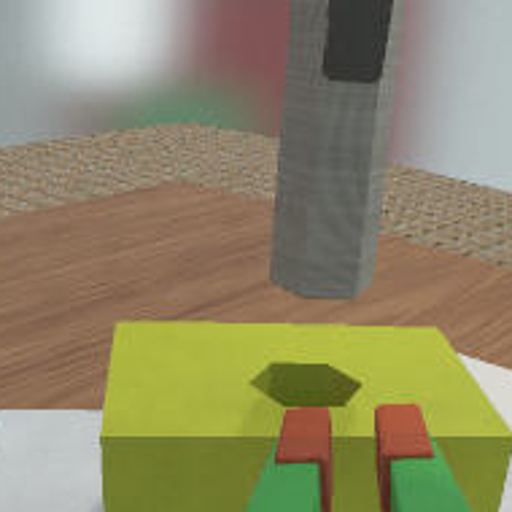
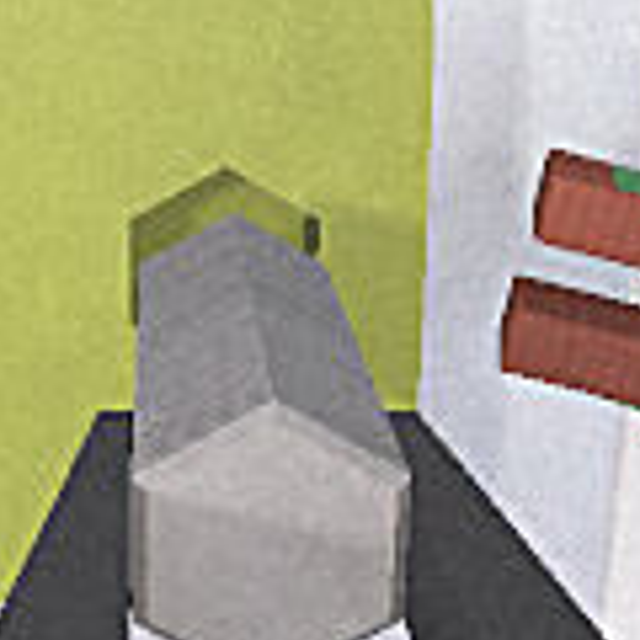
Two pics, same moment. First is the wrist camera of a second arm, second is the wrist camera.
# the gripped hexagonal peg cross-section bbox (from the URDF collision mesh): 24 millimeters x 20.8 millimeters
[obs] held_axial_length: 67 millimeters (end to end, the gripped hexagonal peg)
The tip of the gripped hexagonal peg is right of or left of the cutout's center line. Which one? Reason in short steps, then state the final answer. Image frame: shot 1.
Leading end at [321, 285], cutout at [306, 383]
Gap along the axis ≈ 24.7 mm
Pushed straight in, it lands at [311, 383]
Its miss has a component of 5.8 px right
Scale that way ≈ 4.19 px/mm
Offset = 5.8 / 4.19 = 1.4 mm
Answer: Right
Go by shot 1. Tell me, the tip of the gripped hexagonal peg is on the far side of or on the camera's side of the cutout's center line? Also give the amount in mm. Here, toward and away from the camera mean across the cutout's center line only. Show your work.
Shot 1: leading end at [321, 285], cutout at [306, 383]
Shot 2: leading end at [231, 313], cutout at [224, 272]
Let g be the gap along the axis, d the offset away from shot 1's camera, and s the offset to the right in shot 1
s ≈ 1.4 mm
In shot 1 it looks 22.6 mm out along the axis: 0.91 g + 0.42 d = 22.6
In shot 2 it looks 0.1 mm across the axis (right is positive): -0.94 d + 0.34 s = 0.1
Solving: g = 24.7 mm, d = 0.4 mm
Answer: 0.4 mm to the far side
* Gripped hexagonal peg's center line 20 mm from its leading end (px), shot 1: [329, 200]
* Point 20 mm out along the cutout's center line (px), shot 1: [313, 305]
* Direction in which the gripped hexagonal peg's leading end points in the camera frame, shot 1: [-0.10, 0.88, 0.47]
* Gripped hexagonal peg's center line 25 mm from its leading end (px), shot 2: [242, 382]
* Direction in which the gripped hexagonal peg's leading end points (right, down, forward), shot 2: [0.00, -0.34, 0.94]
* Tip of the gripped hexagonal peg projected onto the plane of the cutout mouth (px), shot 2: [223, 261]
